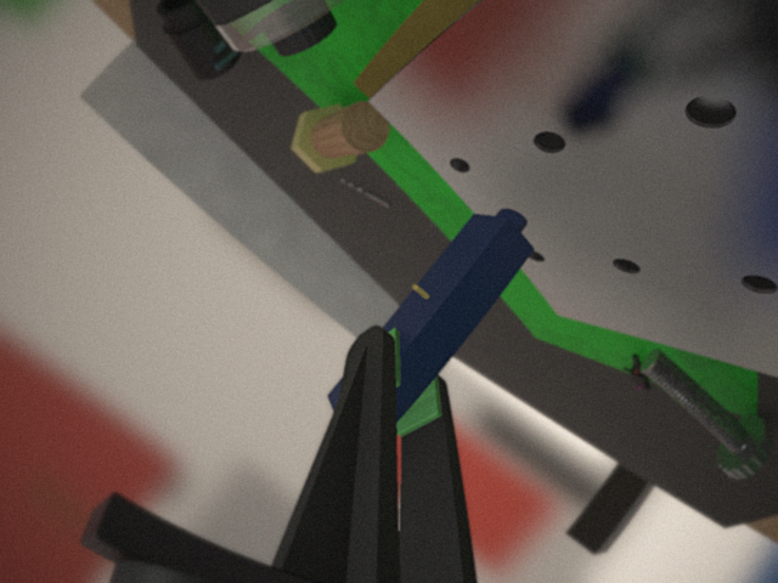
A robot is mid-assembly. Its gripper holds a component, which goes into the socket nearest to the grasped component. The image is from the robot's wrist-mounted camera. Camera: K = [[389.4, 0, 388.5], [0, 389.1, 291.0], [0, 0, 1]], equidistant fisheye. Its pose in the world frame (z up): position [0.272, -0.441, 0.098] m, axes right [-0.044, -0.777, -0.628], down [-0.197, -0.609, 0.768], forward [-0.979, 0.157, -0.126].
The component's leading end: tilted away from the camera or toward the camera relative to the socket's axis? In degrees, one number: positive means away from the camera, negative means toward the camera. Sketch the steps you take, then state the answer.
If it were straight, the component would be seen about 63° from end-on
It's seen about 69° from end-on
Its rear end leans 69 - 63 = 6° away from the camera, so its leading end points toward the camera
=> -6
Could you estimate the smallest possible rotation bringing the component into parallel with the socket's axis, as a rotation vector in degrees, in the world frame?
[1, 6, 0]
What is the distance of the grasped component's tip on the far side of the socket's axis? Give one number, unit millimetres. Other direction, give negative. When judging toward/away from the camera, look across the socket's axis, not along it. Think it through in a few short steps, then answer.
Leading end at (513, 216), socket at (549, 142)
Gap along the axis ≈ 22.2 mm
Pushed straight in, it lands at (549, 167)
Its miss has a component of 19.9 px away from the camera
Scale that way ≈ 1.92 px/mm
Offset = 19.9 / 1.92 = 10.4 mm
=> 10.4
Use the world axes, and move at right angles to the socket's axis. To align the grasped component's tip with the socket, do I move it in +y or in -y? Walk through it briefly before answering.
Move right ≈ -4.5 mm, along [-0.04, -1.00, 0.00]
Move away from the camera ≈ -10.4 mm, along [-1.00, 0.04, 0.00]
y: -4.5 × -1.0 + -10.4 × 0.04 = 4.1 mm
=> +y
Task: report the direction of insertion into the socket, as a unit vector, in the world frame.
[0.00, 0.00, -1.00]
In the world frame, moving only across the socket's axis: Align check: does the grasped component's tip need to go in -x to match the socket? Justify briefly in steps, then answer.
Move right ≈ -4.5 mm, along [-0.04, -1.00, 0.00]
Move away from the camera ≈ -10.4 mm, along [-1.00, 0.04, 0.00]
x: -4.5 × -0.04 + -10.4 × -1.0 = 10.6 mm
=> No
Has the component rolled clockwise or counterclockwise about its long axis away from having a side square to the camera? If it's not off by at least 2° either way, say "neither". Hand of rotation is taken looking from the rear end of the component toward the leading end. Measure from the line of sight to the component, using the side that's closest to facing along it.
Clockwise
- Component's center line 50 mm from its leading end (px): (406, 352)
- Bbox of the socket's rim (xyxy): [533, 131, 565, 153]
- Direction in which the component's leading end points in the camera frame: [0.63, -0.78, 0.03]
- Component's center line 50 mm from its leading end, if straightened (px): (408, 353)
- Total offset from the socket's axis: 11.3 mm
